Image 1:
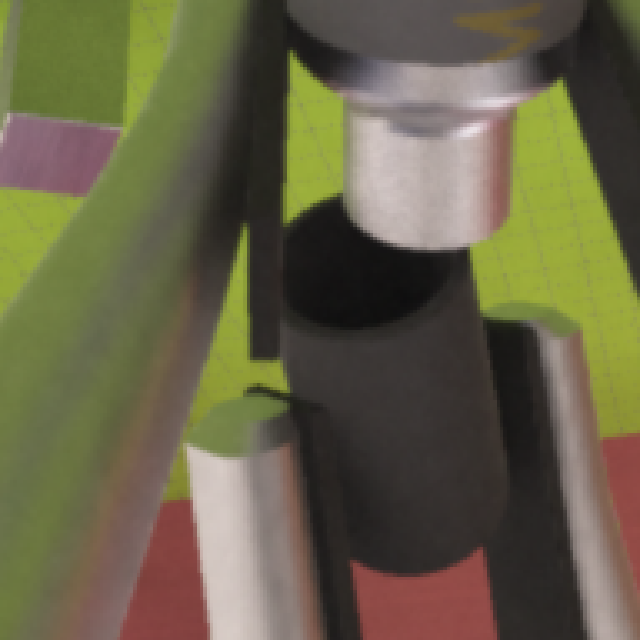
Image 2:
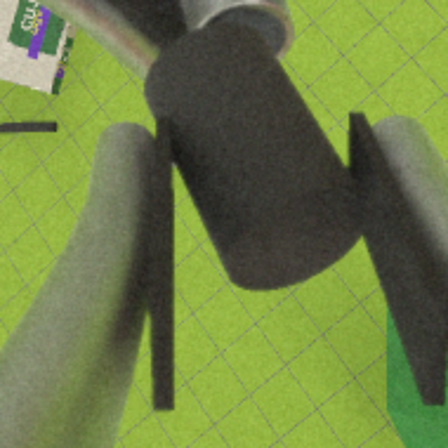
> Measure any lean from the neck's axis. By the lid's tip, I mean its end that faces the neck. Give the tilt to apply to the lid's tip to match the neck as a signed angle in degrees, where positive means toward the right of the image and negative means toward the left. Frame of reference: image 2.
+12.4°

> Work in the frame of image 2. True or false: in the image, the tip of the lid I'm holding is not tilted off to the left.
False

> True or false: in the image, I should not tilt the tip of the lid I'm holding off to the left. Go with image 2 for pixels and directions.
True

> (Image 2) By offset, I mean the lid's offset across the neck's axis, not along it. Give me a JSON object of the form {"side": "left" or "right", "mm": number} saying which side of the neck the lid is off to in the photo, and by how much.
{"side": "left", "mm": 6}

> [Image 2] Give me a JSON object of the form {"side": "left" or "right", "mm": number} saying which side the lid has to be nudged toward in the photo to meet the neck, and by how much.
{"side": "right", "mm": 6}

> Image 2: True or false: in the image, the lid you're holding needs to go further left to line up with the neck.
False

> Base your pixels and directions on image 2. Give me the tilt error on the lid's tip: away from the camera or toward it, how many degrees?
Toward the camera, 3.0°
